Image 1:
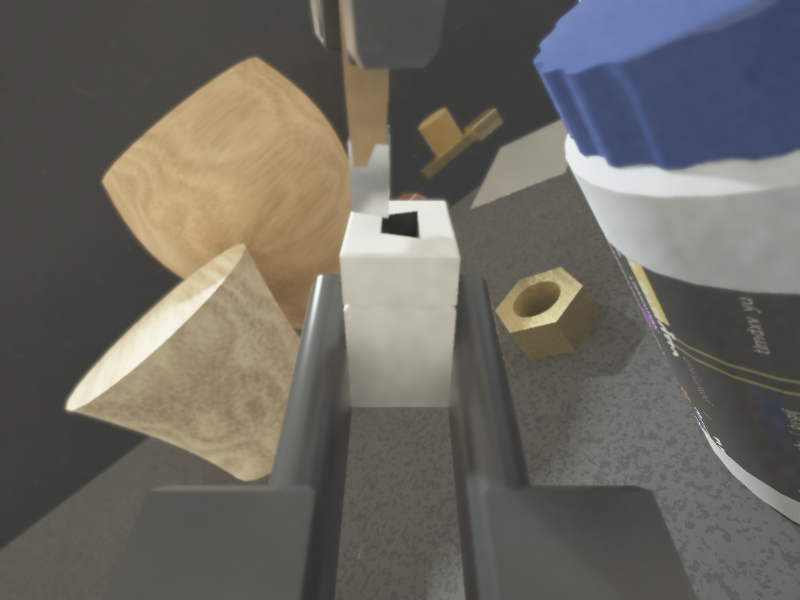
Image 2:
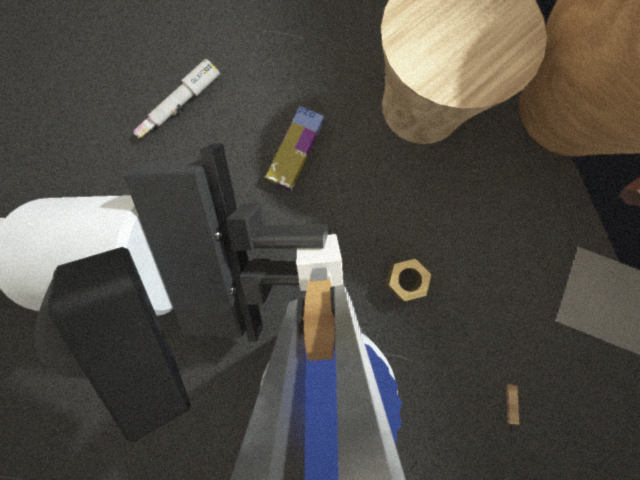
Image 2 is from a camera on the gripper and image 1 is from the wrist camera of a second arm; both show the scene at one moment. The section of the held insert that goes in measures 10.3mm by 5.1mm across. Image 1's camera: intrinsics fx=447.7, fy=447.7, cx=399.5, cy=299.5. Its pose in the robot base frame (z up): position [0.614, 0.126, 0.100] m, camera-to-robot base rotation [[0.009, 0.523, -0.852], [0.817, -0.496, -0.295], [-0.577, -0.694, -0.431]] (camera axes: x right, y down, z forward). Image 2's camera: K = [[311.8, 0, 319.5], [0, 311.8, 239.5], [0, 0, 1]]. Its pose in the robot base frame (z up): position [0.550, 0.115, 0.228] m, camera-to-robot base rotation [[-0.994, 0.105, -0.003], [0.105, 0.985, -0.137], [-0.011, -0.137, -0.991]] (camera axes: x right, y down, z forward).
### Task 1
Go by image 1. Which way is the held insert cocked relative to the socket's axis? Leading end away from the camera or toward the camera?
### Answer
Away
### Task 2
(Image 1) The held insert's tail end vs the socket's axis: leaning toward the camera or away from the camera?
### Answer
Toward
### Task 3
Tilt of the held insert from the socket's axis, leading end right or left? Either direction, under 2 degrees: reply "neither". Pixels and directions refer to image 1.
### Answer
neither
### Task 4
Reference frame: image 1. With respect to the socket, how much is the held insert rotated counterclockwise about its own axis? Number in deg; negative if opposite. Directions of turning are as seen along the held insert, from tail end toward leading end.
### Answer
0
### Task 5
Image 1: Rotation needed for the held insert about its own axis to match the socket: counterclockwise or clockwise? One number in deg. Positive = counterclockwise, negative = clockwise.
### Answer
0
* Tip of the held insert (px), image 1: (371, 203)
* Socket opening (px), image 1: (400, 223)
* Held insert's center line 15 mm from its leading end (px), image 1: (368, 89)
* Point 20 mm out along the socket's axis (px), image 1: (400, 72)
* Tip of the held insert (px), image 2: (320, 272)
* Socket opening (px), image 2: (320, 276)
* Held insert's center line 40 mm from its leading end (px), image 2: (320, 338)
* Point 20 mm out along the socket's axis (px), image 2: (323, 302)
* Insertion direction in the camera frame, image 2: [-0.05, -0.46, 0.89]
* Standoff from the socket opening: 3.1 mm
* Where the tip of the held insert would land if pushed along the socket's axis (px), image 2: (319, 268)
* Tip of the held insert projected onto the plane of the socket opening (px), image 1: (372, 223)
